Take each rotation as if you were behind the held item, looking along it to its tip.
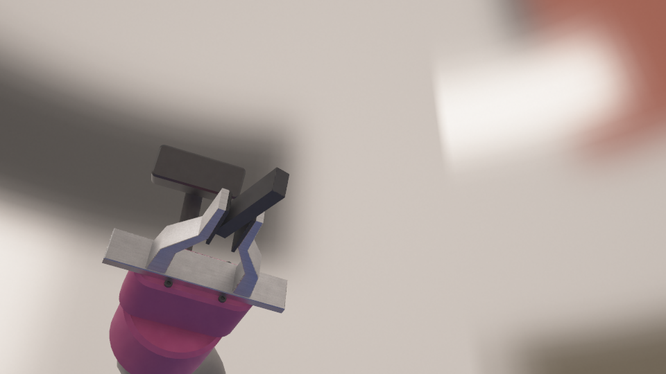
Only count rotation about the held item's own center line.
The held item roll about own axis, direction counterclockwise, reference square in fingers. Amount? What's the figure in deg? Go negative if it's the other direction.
1.8
